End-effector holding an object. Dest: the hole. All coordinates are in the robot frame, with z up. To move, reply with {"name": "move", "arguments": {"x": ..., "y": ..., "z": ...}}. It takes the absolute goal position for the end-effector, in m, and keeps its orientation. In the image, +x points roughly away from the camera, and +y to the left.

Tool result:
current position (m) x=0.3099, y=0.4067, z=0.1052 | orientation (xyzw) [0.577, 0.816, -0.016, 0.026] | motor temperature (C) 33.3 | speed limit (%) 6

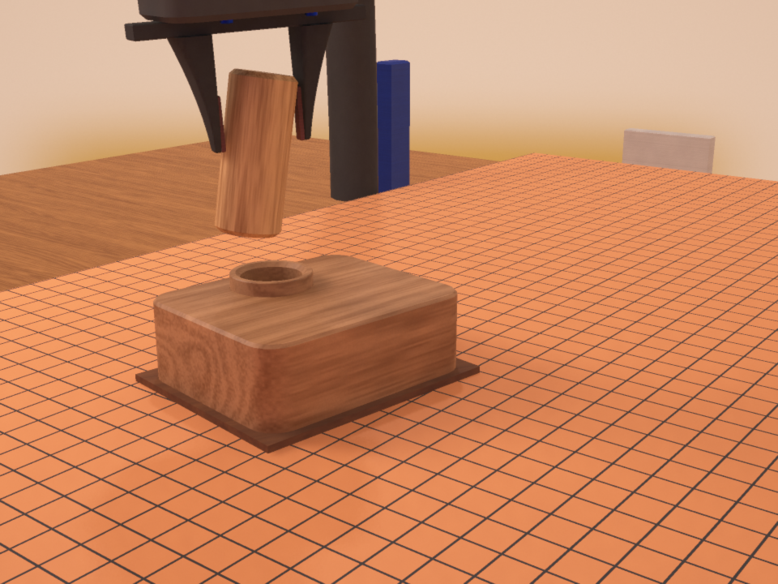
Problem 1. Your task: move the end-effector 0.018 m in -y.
{"name": "move", "arguments": {"x": 0.3099, "y": 0.3887, "z": 0.1052}}
